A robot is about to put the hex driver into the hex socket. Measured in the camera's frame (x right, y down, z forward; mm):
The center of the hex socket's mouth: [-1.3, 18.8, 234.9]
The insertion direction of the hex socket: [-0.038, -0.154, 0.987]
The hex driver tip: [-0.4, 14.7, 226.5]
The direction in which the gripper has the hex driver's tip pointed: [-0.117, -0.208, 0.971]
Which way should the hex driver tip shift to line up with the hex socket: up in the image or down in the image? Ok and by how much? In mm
5.4 mm down
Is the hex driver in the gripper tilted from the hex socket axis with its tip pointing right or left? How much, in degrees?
5° left
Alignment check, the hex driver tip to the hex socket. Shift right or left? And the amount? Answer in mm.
0.7 mm left
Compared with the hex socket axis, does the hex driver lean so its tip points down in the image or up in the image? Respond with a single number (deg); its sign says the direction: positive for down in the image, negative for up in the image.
-3
